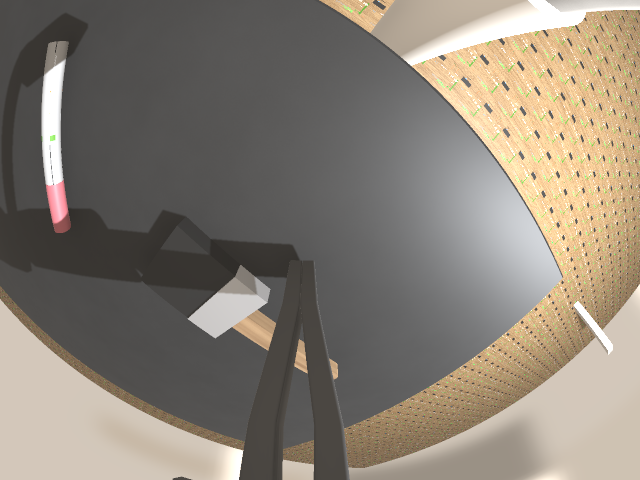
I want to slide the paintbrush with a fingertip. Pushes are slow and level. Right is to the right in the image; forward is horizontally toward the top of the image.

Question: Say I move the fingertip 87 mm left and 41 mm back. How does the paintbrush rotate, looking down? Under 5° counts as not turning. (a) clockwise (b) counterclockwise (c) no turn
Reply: b
